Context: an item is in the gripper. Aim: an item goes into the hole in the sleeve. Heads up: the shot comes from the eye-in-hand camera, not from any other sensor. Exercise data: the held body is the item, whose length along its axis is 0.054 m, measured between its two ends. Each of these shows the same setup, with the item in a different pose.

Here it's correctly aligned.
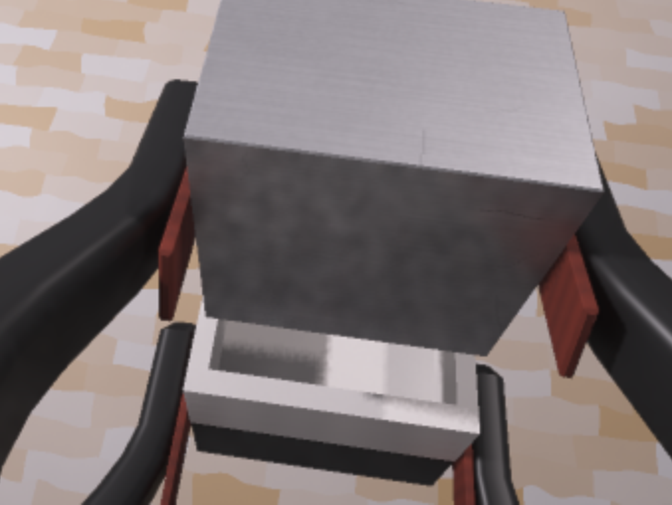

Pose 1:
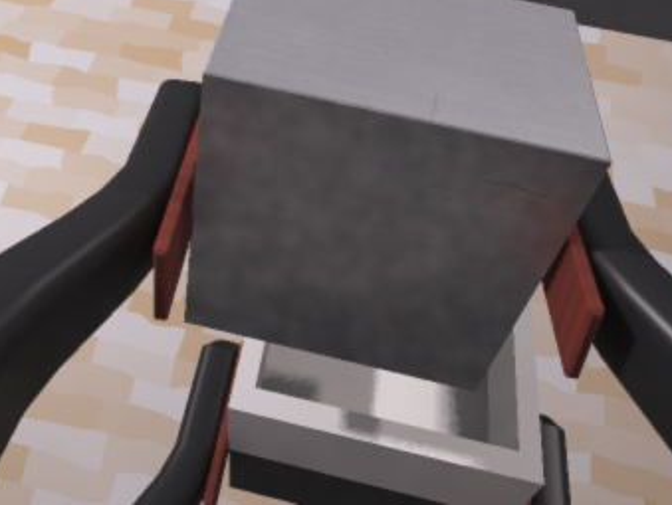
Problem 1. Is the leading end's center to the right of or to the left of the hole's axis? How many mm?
11.3 mm left
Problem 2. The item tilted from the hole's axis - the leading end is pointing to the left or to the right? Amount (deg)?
2.3 degrees left
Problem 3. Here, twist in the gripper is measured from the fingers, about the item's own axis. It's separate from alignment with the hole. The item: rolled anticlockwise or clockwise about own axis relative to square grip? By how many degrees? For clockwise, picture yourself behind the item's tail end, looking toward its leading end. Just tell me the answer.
3.3 degrees clockwise
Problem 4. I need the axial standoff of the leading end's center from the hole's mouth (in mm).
22.0

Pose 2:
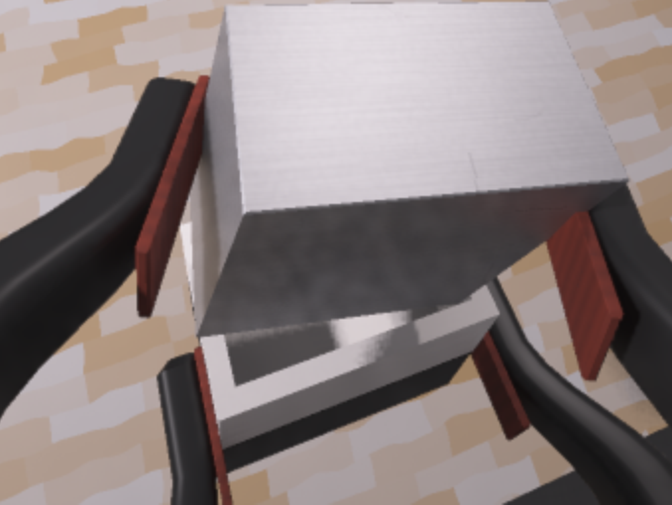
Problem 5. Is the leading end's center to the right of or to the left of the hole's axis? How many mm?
3.4 mm left
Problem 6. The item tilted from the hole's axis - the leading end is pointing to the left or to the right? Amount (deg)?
9.0 degrees left
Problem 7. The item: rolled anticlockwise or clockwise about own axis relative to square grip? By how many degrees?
15.5 degrees anticlockwise
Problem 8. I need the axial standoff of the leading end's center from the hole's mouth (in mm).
15.4

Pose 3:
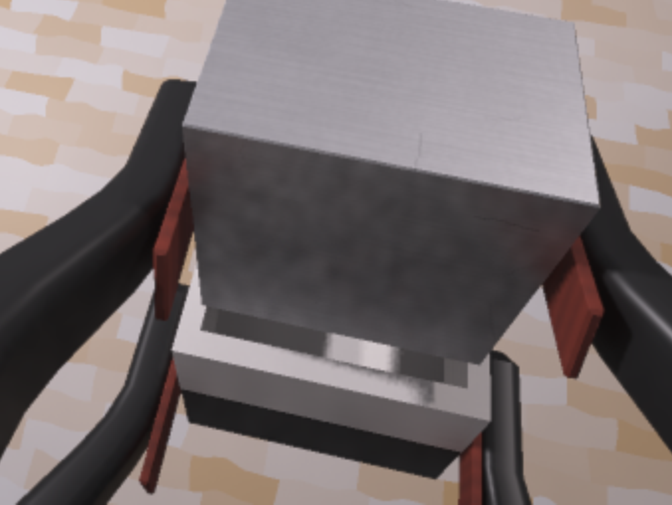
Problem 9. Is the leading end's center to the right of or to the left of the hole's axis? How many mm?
0.2 mm right
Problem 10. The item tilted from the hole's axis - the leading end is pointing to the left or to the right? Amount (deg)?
0.3 degrees left
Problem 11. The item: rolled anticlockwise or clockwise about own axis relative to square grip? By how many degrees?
3.6 degrees clockwise
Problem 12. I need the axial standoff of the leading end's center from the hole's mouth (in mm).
10.3

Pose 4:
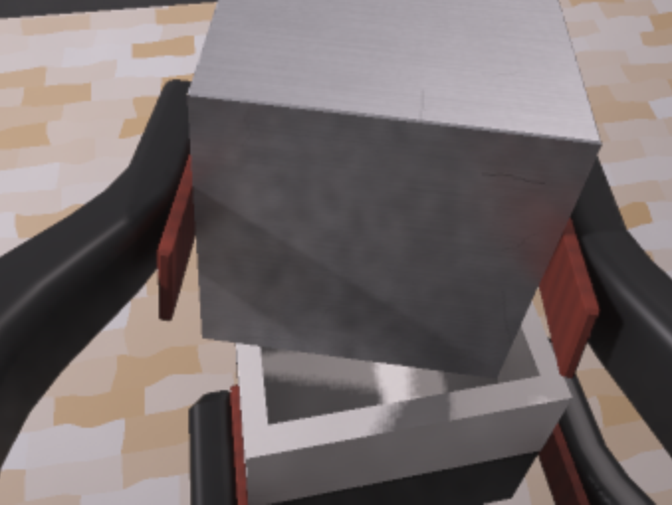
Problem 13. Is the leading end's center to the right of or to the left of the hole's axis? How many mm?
7.0 mm left
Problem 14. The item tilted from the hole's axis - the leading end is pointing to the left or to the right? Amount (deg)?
0.8 degrees left
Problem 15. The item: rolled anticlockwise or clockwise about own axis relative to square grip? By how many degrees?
0.1 degrees clockwise
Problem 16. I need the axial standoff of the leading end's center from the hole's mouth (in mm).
12.3

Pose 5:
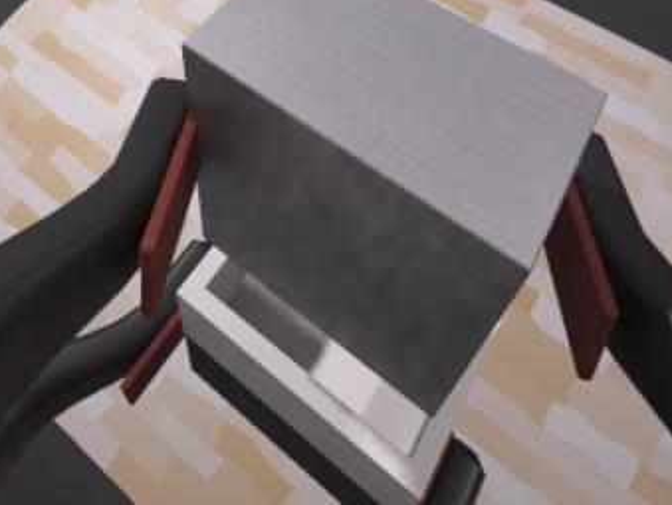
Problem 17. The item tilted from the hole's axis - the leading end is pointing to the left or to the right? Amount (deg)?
0.1 degrees right
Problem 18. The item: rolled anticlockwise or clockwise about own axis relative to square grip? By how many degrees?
28.6 degrees clockwise
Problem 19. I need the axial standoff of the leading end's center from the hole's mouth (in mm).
21.1

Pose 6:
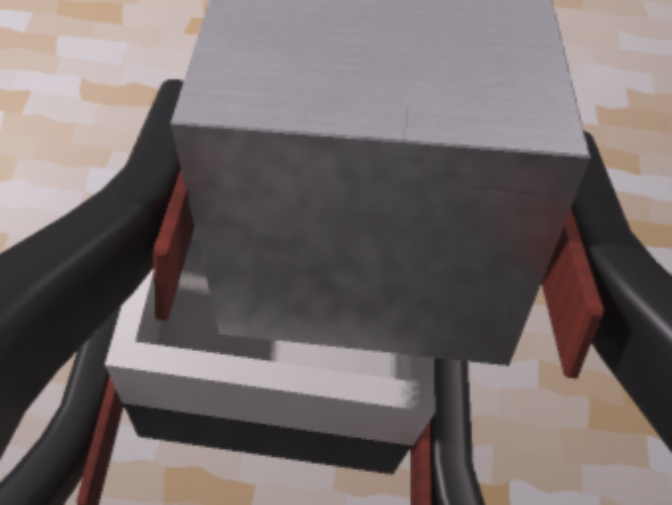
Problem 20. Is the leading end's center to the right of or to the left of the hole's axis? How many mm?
13.3 mm right
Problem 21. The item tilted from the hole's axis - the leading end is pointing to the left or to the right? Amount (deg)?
5.1 degrees right
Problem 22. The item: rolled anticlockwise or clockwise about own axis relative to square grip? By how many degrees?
0.2 degrees clockwise
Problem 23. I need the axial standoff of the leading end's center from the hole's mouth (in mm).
8.3

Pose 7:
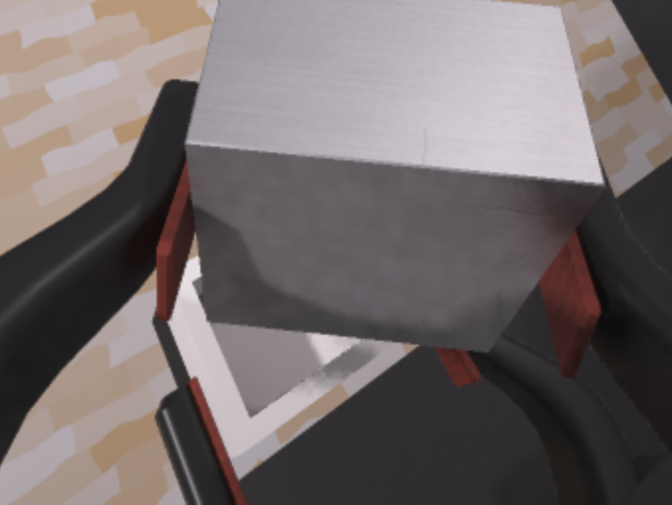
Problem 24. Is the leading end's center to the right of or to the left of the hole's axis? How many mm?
2.1 mm left
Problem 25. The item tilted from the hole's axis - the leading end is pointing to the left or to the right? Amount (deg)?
9.8 degrees right
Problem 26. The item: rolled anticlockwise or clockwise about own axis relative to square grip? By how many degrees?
1.6 degrees anticlockwise
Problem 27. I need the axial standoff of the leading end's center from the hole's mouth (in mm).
31.1
